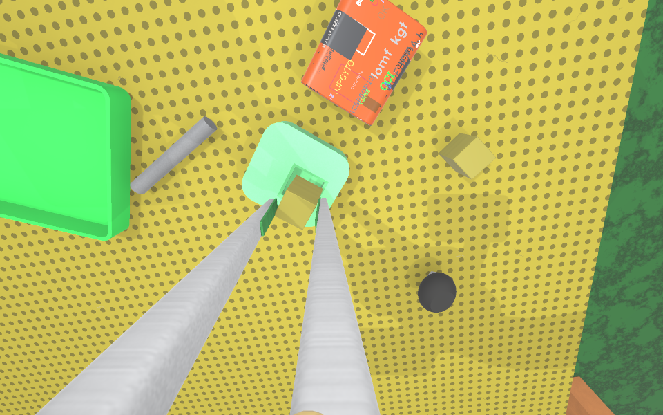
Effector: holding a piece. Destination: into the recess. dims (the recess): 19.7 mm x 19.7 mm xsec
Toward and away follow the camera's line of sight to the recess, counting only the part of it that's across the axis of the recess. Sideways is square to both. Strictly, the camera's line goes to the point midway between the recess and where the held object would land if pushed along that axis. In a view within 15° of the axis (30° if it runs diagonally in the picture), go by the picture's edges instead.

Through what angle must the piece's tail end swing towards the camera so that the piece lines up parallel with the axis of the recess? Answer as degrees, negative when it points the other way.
+8
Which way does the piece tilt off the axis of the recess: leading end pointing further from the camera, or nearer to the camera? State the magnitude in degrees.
nearer, 8°
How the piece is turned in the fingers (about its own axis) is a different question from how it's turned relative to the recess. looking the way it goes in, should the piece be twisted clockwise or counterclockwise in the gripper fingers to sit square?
counterclockwise
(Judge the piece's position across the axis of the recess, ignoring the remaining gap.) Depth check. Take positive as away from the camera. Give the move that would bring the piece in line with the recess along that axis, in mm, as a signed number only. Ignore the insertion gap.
-1.0
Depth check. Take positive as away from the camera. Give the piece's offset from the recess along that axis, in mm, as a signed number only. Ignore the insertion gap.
+1.0
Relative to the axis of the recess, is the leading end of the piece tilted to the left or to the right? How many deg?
right, 4°
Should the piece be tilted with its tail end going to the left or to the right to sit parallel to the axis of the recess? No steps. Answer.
right
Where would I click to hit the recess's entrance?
[302, 189]
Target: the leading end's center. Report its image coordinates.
[303, 193]
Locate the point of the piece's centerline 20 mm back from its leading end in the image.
[295, 208]
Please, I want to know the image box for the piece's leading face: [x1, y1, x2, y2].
[285, 174, 323, 210]
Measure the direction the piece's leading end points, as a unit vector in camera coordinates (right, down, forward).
[0.12, -0.45, 0.89]
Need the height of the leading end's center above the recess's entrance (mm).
3.3 mm
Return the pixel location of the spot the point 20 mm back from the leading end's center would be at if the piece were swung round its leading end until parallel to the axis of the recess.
[299, 204]
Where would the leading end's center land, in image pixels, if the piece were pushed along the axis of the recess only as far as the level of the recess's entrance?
[304, 191]
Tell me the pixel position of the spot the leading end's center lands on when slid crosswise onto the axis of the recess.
[301, 190]
